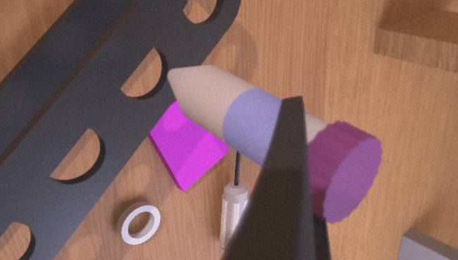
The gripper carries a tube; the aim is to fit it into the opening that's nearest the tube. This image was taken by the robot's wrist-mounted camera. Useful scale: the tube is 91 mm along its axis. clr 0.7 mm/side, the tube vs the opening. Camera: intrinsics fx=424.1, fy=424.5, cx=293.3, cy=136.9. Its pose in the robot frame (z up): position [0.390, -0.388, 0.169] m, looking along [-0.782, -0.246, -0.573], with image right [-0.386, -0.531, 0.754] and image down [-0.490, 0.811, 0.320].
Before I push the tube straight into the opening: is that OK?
No. Swing the tube's tail end 6 deg toward the top of the picture and 2 deg toward the viewer, pivoting on its leading end. Shift the tube 3.5 mm toward the bottom of the picture and 2.4 mm toward the viewer. Then guide it straight in.
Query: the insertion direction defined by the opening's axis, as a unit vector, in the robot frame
[0.00, 0.00, -1.00]
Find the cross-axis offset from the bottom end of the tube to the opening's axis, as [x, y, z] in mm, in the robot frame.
[1.1, 4.1, 0.0]
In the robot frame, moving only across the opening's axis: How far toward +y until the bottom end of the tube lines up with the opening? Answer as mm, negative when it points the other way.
4.1
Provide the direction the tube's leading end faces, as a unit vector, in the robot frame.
[0.07, -0.08, -0.99]
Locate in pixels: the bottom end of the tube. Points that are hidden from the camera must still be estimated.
[173, 75]
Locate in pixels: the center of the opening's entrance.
[143, 72]
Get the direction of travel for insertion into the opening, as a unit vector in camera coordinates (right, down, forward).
[-0.75, -0.32, 0.57]
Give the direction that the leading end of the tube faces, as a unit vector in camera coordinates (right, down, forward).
[-0.73, -0.42, 0.54]
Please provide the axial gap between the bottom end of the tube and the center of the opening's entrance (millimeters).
15.9 mm
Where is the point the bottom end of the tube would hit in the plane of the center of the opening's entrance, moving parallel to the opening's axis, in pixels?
[151, 66]
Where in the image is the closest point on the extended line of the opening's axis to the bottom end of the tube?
[165, 81]
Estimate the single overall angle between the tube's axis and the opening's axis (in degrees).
6 deg
